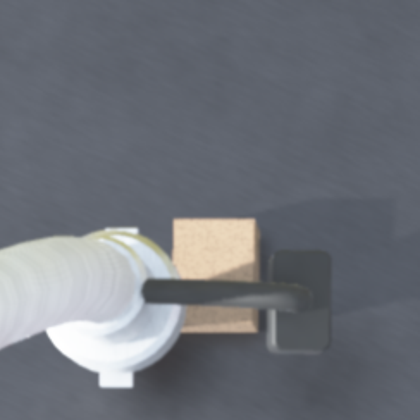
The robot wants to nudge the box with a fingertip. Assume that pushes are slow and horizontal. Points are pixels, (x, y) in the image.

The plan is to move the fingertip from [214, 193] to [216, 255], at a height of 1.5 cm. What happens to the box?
It slides along with almost no turn.
